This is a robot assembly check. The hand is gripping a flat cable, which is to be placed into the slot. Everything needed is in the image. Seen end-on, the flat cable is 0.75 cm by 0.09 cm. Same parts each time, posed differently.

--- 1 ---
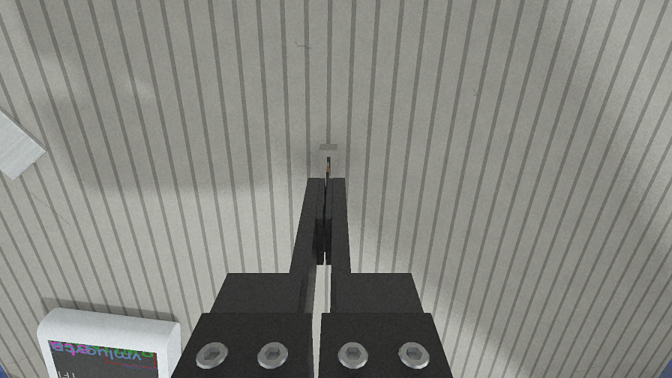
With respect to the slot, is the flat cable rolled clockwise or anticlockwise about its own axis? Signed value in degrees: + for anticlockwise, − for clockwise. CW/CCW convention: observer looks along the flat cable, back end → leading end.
0

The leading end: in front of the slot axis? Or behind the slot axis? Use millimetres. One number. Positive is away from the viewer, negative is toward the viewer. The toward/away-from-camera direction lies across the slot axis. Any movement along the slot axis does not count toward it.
0.0

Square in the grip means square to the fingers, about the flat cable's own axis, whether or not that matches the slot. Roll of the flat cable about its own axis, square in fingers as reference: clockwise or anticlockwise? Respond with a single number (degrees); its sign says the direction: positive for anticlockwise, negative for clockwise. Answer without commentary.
0

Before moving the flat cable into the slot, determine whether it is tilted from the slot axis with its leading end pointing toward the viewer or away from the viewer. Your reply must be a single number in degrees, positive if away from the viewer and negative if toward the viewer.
0

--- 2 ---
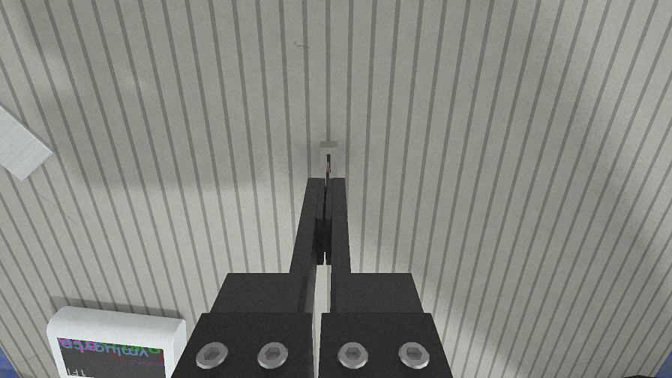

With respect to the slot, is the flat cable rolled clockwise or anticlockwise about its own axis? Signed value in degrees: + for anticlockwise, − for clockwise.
-1

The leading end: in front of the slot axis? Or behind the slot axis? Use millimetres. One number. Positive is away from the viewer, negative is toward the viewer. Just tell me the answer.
0.1

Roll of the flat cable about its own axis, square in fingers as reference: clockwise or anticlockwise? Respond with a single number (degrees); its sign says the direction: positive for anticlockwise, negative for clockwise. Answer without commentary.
0

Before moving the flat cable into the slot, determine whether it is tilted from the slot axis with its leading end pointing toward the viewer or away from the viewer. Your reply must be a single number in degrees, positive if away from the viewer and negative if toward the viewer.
0

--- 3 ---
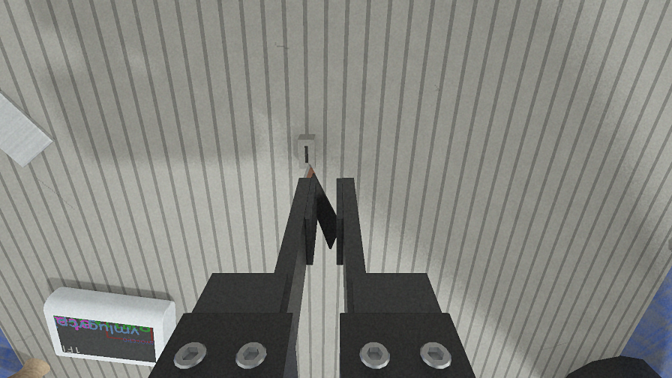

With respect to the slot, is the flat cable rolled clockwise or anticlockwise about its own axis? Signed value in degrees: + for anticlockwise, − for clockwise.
-22

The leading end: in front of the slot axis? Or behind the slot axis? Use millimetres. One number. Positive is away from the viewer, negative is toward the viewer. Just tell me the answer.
-0.5

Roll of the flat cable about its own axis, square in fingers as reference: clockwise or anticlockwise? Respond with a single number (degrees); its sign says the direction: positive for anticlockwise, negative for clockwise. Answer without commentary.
-21

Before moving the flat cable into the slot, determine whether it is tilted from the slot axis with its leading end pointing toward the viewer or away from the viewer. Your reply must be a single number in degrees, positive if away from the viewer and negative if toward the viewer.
5

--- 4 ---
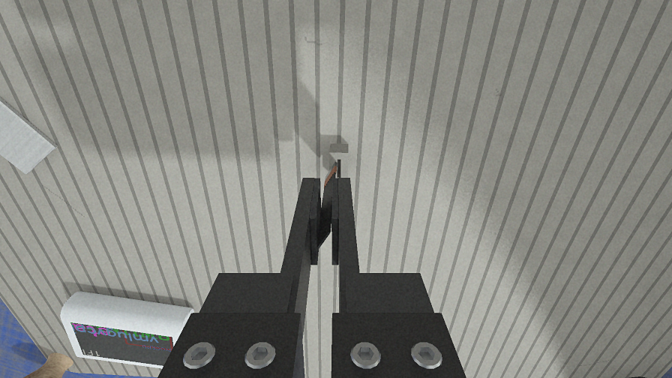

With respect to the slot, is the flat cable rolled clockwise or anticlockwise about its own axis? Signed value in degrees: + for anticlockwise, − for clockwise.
-31

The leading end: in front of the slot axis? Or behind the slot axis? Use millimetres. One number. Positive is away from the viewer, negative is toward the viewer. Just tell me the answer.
0.3

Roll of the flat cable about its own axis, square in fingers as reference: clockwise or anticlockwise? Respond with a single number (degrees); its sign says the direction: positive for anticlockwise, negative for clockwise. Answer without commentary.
-31

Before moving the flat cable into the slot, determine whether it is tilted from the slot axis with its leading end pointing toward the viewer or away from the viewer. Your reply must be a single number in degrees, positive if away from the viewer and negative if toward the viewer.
4

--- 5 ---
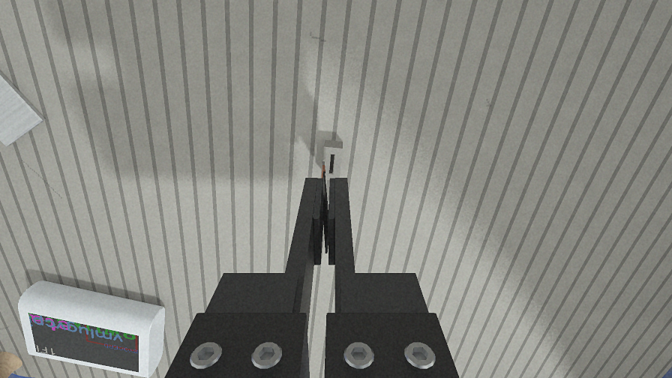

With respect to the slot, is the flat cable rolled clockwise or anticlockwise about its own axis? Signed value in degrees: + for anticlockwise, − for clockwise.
-1

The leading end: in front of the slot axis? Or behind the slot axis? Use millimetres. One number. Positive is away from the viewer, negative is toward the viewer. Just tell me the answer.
2.0

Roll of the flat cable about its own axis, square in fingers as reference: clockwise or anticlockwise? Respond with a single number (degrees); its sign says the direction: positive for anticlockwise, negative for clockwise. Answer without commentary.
-6

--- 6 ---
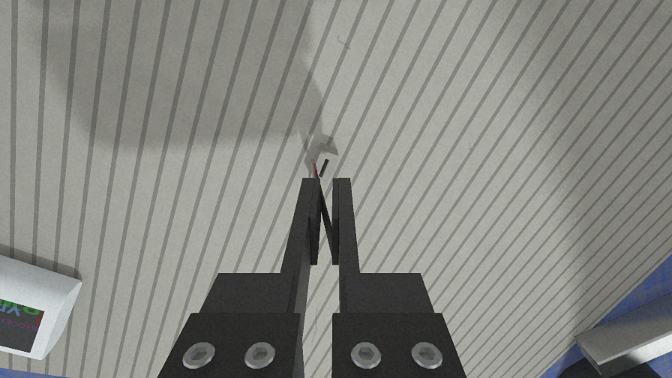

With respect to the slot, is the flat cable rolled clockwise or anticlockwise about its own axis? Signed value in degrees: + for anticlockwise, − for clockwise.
22

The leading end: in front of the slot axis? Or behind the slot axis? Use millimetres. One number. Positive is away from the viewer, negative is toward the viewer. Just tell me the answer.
-1.7

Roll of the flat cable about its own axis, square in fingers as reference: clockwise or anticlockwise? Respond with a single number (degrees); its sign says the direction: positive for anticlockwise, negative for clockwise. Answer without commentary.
0

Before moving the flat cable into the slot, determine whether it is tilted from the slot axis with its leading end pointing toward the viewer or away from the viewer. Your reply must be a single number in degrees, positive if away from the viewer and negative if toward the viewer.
-2

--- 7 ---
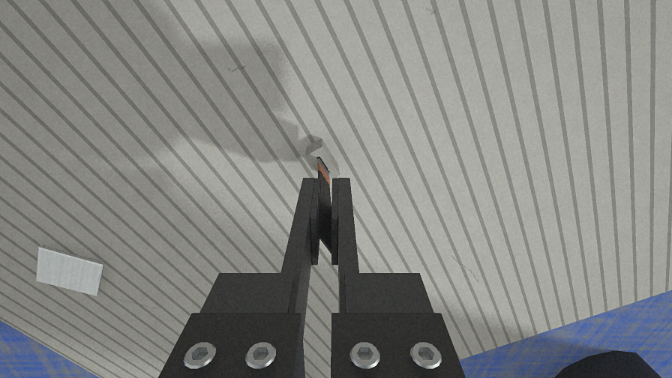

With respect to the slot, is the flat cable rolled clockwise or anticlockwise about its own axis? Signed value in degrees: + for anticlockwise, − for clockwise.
0

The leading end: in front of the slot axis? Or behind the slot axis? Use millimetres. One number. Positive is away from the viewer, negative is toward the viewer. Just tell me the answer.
0.1

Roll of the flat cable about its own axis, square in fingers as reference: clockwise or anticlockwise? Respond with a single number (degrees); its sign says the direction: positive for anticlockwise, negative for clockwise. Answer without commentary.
29

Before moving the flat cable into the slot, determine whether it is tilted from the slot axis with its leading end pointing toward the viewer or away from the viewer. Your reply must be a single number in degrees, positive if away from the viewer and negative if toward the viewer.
0

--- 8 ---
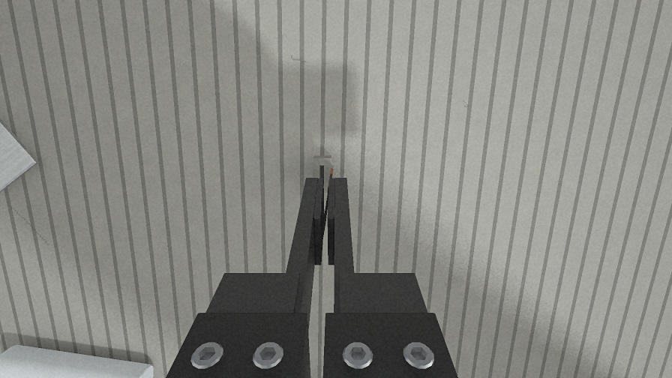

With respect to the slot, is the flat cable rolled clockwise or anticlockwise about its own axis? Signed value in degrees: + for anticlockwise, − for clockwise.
-9

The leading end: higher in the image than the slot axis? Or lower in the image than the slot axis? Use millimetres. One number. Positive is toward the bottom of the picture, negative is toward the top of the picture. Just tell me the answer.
-0.8

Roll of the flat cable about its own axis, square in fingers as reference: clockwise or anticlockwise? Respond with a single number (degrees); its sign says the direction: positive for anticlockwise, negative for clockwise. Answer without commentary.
-9

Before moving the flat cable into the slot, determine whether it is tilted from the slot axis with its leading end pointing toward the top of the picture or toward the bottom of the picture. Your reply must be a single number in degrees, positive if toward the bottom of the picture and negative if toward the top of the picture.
-9
